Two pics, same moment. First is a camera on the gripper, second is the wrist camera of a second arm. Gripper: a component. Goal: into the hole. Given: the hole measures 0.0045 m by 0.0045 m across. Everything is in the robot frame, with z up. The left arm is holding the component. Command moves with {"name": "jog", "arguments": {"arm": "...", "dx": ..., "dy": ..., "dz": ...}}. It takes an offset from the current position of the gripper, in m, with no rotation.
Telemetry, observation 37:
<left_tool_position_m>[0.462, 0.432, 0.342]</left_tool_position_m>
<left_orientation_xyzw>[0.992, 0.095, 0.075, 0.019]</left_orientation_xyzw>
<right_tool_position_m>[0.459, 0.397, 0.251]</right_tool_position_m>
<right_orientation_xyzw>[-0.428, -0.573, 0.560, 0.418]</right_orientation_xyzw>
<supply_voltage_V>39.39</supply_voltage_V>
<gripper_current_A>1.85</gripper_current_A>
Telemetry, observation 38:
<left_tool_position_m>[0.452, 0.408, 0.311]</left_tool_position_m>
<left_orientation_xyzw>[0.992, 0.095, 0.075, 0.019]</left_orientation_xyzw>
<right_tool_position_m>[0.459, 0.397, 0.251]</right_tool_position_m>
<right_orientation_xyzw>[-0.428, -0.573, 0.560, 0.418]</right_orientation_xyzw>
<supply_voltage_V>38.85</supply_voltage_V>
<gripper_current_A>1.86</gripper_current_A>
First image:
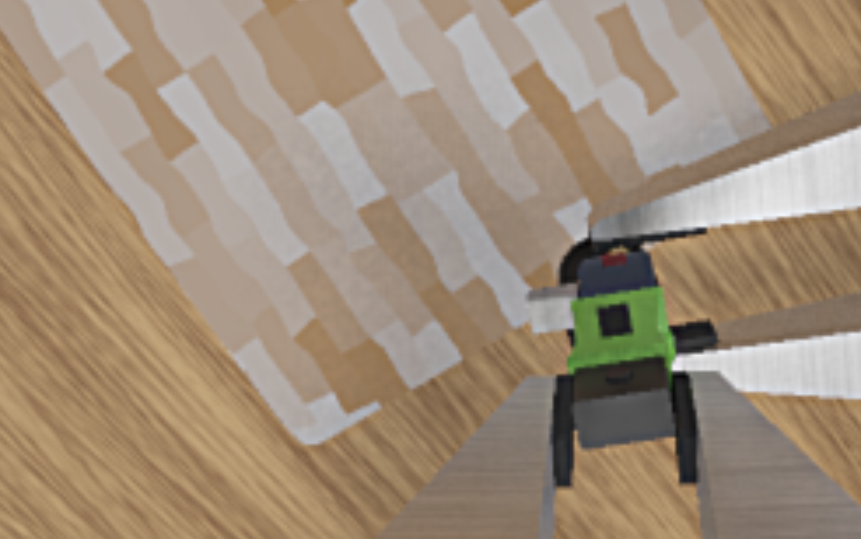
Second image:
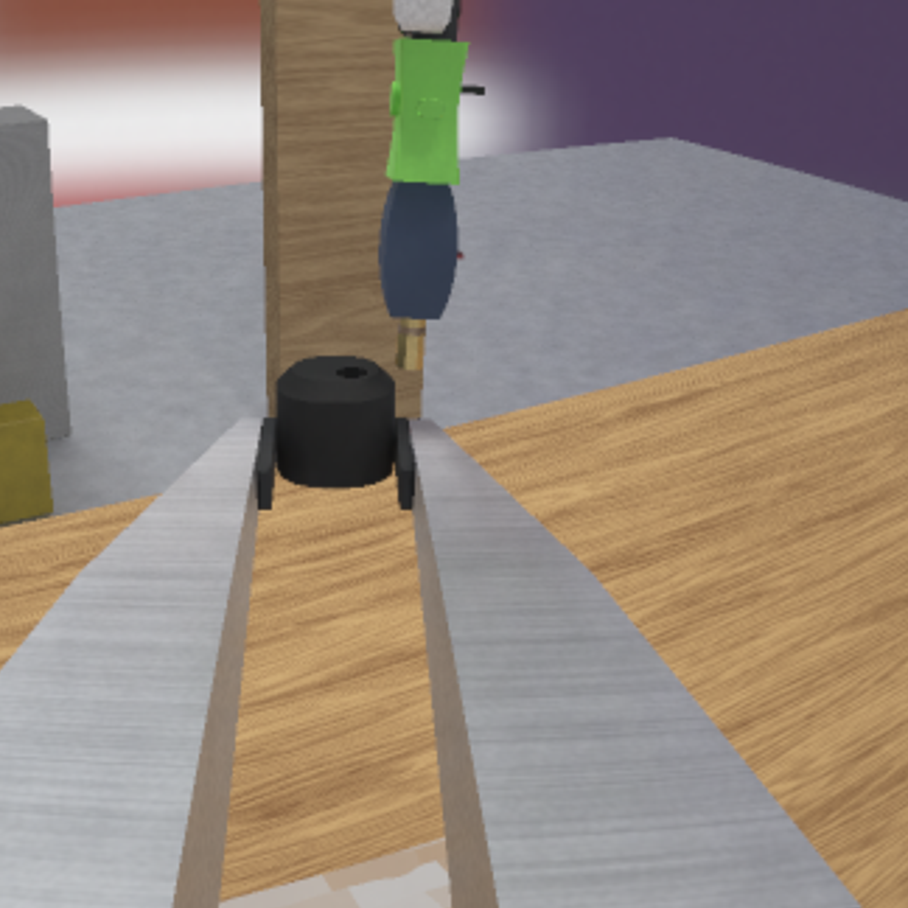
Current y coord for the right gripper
0.397 m
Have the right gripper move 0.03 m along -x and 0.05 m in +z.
{"name": "jog", "arguments": {"arm": "right", "dx": -0.030, "dy": 0.000, "dz": 0.050}}
